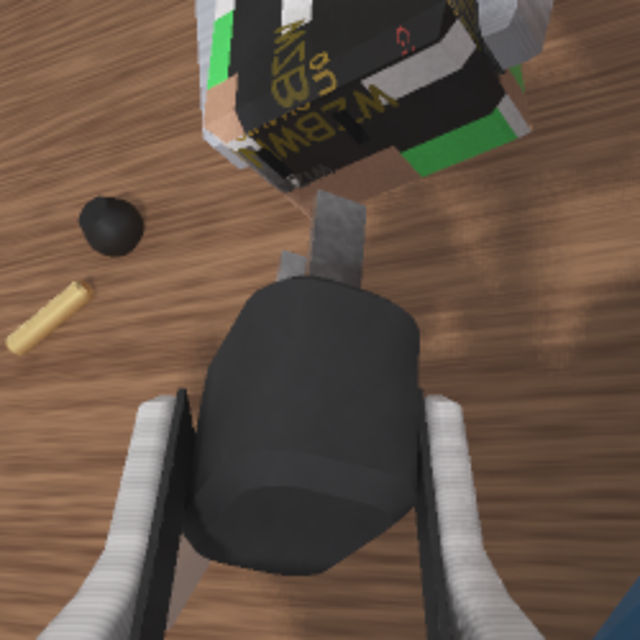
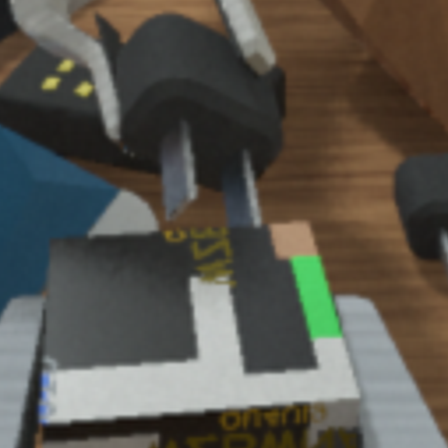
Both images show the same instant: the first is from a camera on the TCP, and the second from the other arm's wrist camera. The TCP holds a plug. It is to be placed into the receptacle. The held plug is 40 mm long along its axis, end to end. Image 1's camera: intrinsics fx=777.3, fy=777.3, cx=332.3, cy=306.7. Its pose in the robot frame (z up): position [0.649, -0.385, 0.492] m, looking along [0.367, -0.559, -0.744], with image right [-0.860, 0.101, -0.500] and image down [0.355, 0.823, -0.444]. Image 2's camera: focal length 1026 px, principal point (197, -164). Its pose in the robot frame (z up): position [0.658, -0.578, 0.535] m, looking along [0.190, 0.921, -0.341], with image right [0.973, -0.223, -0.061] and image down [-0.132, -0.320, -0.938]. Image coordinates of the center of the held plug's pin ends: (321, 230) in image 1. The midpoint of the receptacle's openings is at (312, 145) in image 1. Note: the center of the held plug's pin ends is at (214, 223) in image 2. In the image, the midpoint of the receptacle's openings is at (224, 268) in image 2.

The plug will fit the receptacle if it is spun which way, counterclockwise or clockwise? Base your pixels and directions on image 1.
clockwise
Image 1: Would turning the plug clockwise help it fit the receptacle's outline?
Yes.
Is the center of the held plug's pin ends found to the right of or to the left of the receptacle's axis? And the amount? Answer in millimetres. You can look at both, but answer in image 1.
right, 1.3 mm
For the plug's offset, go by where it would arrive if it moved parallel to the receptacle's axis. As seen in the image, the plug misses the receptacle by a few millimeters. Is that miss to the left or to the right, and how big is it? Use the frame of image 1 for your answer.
To the right, 1.3 mm
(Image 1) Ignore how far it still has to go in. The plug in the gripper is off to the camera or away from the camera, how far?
Away from the camera, 1.9 mm.
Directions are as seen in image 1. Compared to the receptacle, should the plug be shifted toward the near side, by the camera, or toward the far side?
Toward the near side, 1.9 mm.
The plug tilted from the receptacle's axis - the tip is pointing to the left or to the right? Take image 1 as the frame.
right
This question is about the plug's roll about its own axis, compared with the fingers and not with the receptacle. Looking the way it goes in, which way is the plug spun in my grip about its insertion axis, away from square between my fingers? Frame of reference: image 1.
Clockwise
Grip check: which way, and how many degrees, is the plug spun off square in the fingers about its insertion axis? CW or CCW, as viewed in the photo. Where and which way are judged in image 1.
CW 23°
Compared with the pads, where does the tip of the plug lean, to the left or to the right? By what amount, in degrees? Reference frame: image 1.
right, 4 degrees
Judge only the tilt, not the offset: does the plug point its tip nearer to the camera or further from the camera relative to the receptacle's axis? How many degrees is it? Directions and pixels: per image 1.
further, 6 degrees
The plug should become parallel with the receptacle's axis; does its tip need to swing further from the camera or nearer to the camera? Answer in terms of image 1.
nearer
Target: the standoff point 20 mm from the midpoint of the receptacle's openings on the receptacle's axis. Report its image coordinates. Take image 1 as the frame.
(310, 271)
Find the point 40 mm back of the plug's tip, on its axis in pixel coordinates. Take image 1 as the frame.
(286, 535)
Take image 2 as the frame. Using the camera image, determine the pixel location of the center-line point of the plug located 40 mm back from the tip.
(192, 62)
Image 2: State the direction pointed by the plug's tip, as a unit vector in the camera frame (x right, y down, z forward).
[0.09, 0.44, -0.89]
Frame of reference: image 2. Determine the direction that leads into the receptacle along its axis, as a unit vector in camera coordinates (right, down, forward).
[0.10, 0.32, -0.94]
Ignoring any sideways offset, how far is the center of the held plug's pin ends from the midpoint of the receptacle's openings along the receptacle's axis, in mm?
12.4 mm
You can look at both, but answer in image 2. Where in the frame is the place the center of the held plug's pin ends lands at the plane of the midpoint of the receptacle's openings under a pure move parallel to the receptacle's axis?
(224, 281)
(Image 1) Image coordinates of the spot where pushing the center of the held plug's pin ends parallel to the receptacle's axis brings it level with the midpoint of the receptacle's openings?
(321, 155)
